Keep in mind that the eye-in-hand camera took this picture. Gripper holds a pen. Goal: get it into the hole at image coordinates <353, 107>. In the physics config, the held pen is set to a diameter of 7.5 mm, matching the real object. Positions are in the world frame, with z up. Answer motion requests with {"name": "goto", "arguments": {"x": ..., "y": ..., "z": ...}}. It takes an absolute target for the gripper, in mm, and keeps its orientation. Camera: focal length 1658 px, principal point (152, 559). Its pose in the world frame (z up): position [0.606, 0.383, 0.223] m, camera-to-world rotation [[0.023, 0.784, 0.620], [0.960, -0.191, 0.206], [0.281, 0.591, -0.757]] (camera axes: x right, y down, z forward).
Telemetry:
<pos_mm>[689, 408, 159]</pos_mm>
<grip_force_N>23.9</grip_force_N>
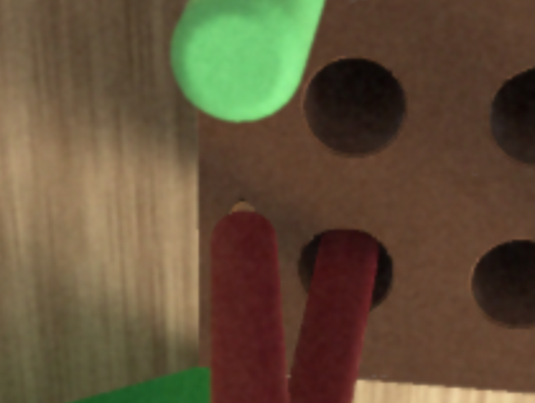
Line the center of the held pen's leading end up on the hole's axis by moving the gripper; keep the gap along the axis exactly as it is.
{"name": "goto", "arguments": {"x": 678, "y": 419, "z": 165}}
